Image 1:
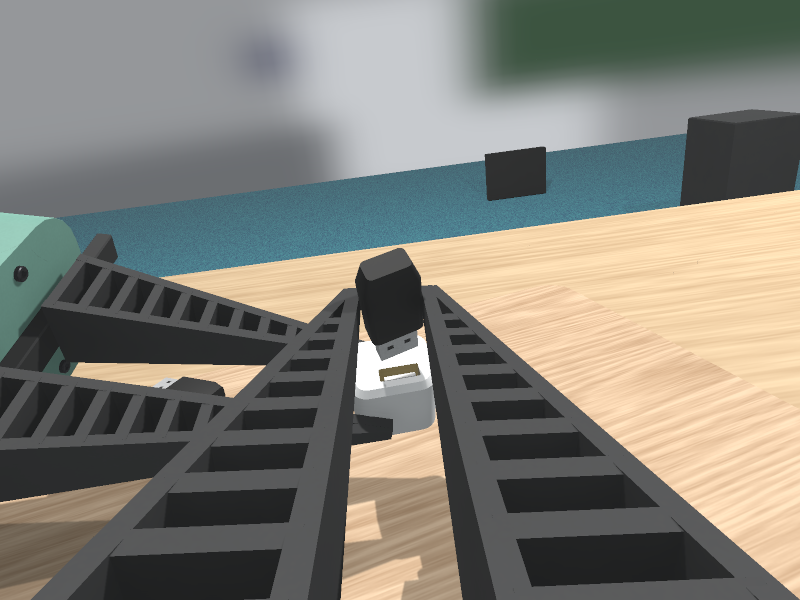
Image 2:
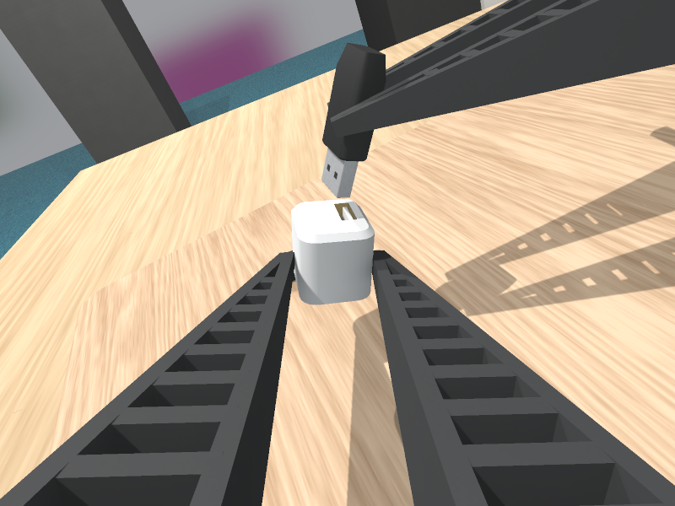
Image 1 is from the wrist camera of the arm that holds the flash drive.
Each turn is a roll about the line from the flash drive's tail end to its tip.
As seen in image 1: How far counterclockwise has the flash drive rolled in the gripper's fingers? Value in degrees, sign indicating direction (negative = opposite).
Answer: 22

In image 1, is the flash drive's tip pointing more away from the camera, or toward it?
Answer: Away

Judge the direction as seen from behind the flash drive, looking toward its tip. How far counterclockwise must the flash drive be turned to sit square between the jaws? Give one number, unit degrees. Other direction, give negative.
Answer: -22

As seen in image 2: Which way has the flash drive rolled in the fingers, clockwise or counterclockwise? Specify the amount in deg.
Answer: Counterclockwise, 22°
